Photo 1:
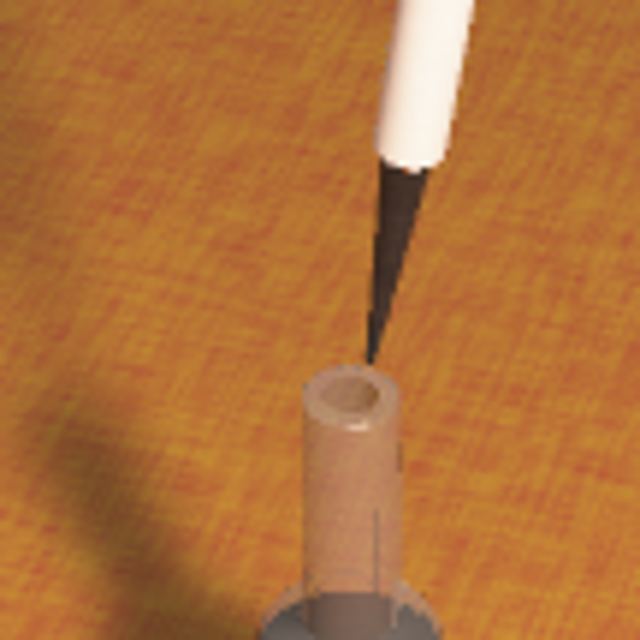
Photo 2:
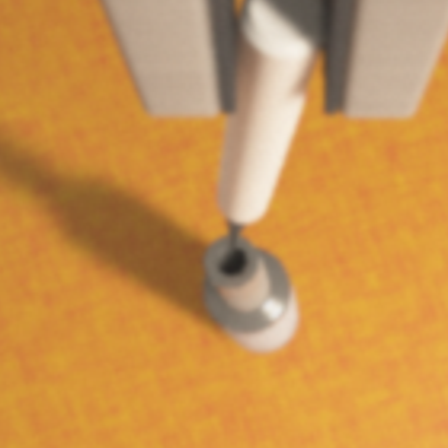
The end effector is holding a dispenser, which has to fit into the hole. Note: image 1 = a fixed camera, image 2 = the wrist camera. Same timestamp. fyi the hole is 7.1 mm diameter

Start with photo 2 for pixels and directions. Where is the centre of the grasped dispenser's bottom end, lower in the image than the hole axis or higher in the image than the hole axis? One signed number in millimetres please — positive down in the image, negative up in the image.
-4
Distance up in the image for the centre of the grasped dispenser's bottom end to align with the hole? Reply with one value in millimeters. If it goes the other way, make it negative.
-4
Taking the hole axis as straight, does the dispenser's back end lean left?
No
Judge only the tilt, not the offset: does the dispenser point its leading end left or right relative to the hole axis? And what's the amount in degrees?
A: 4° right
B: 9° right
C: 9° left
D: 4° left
C
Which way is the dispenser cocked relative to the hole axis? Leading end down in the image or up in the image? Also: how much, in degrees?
0°
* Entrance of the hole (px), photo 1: (350, 394)
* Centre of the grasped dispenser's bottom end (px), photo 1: (370, 361)
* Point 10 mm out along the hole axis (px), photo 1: (351, 330)
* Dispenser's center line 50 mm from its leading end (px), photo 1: (426, 49)
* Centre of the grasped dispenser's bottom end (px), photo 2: (231, 242)
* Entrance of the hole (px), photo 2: (231, 261)
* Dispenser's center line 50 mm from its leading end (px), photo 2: (248, 172)
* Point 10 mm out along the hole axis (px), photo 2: (226, 252)
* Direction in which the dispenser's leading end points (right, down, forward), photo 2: [-0.11, 0.07, 0.99]
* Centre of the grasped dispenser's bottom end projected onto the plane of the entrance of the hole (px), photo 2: (233, 245)
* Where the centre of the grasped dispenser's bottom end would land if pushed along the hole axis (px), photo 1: (370, 381)
